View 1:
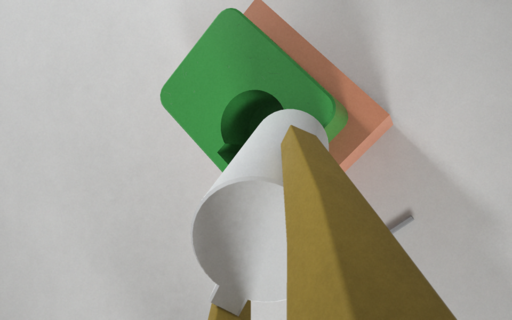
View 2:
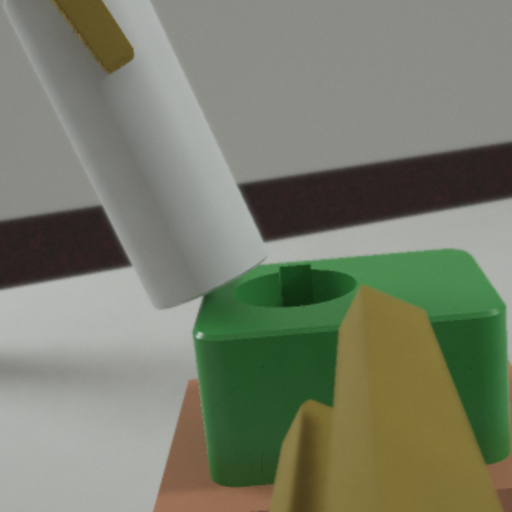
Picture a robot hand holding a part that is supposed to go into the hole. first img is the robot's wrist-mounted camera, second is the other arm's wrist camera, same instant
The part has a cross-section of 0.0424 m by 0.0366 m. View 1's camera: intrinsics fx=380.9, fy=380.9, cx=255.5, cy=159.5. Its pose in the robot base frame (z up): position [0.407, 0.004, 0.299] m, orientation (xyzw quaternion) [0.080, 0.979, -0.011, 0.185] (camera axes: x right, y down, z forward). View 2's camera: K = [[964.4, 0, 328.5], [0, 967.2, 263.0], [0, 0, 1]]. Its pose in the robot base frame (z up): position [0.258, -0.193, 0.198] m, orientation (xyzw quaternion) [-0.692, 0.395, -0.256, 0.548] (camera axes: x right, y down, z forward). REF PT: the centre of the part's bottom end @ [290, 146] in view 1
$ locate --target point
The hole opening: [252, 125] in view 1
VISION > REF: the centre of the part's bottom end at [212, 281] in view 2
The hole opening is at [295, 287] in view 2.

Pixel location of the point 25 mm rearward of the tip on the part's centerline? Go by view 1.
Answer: [285, 162]
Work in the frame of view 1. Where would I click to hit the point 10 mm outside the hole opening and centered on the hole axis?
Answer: [245, 124]
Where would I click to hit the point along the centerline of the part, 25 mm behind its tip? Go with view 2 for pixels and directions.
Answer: [174, 203]
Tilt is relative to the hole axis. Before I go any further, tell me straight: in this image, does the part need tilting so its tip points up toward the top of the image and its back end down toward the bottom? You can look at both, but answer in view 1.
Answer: No
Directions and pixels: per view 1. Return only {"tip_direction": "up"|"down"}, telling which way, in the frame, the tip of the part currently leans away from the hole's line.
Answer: {"tip_direction": "up"}
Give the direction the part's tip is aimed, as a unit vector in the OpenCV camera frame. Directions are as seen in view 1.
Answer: [0.17, -0.30, 0.94]
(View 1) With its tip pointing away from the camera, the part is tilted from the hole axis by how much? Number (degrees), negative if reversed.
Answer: +14
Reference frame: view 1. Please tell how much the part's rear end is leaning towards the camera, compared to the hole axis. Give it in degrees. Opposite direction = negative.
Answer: +14
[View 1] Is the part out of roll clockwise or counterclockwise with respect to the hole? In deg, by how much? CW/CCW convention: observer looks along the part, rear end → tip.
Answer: 15° counterclockwise
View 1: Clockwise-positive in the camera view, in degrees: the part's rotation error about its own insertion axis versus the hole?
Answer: -15°
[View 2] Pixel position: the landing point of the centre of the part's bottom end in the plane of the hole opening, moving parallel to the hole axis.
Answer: [214, 302]
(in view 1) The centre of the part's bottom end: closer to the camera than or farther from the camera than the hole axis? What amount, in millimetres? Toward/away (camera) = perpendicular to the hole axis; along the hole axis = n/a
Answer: 23.7 mm closer
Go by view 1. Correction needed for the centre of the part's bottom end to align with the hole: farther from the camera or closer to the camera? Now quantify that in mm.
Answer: 23.7 mm farther
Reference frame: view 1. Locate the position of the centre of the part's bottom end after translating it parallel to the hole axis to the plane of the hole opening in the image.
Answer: [293, 146]
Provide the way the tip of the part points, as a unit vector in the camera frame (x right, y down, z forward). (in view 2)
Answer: [0.41, 0.89, 0.18]
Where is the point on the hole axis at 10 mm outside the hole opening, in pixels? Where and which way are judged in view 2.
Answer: [292, 255]
